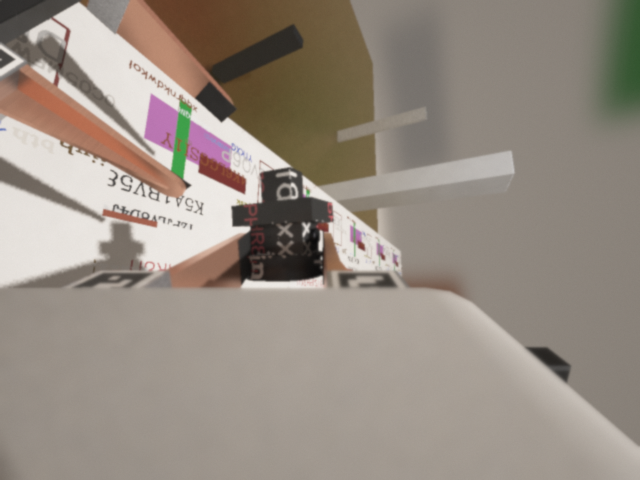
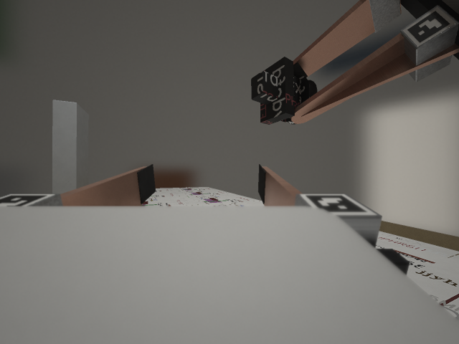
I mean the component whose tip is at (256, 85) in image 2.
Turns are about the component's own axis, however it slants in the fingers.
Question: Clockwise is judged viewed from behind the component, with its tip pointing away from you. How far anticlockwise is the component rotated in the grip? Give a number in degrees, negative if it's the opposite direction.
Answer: 23
